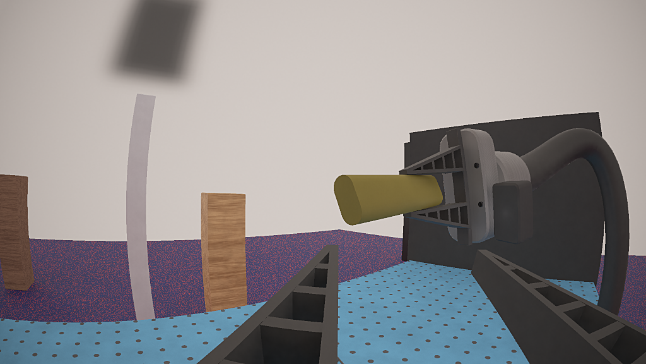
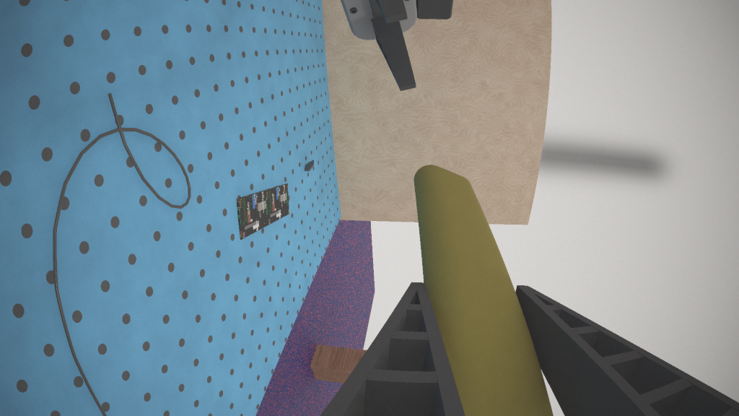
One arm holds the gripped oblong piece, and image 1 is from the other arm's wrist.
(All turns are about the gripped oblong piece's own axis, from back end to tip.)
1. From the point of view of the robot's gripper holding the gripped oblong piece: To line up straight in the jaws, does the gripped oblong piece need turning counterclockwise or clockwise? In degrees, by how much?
counterclockwise, 18°
